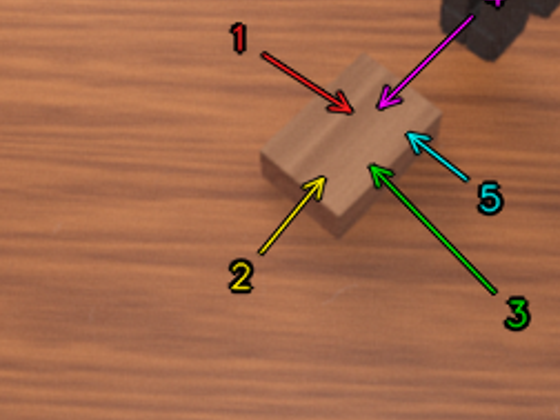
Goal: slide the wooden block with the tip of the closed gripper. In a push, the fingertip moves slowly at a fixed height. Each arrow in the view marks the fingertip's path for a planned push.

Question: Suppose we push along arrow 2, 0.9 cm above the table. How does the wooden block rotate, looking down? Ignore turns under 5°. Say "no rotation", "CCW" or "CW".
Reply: no rotation
